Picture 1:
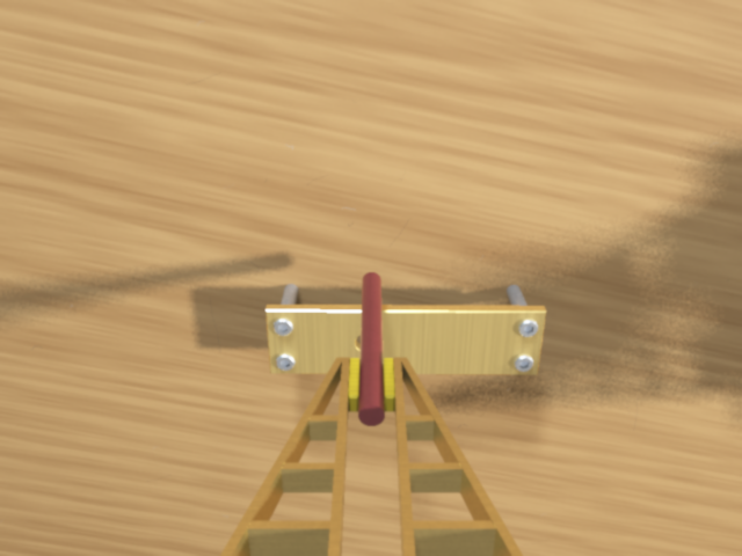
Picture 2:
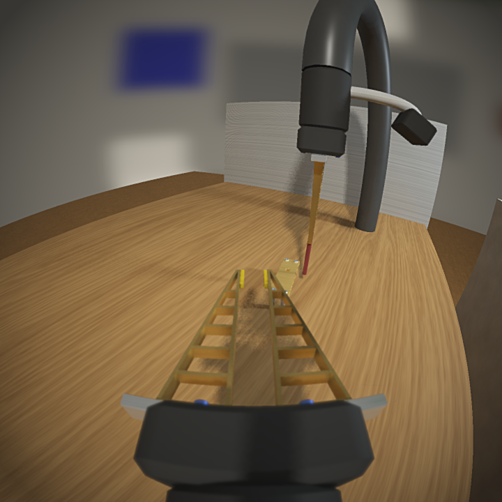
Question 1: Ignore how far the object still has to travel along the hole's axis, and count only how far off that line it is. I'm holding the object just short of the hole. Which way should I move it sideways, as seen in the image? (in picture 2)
Left.
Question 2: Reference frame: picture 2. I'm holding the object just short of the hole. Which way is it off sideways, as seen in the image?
Right.
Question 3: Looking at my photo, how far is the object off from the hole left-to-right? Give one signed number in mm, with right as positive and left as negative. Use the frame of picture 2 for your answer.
+22.7 mm
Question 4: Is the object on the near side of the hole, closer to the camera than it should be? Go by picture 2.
Yes
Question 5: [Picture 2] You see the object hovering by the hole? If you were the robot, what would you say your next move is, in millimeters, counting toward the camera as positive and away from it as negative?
-3.9 mm
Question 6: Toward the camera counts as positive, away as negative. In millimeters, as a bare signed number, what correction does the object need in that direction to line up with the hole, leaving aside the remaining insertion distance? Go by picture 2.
-3.9
